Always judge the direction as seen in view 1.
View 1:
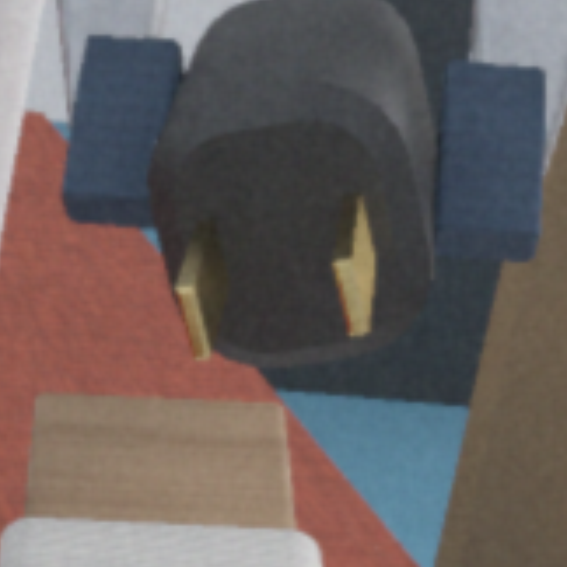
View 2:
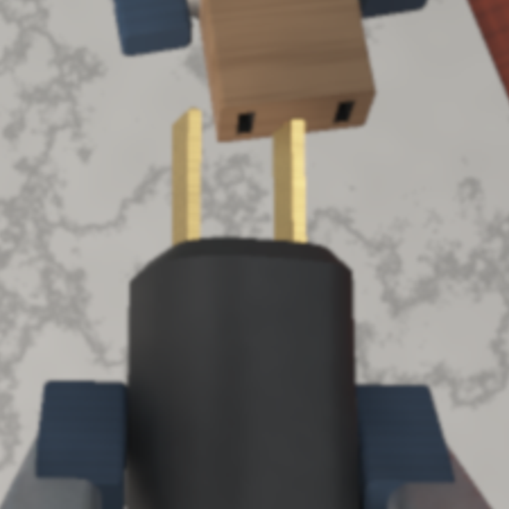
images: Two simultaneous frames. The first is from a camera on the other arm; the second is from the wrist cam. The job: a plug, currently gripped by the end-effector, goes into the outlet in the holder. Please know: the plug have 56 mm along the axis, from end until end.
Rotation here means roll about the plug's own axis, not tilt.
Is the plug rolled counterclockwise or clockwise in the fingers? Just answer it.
counterclockwise

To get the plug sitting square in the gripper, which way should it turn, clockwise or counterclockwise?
clockwise
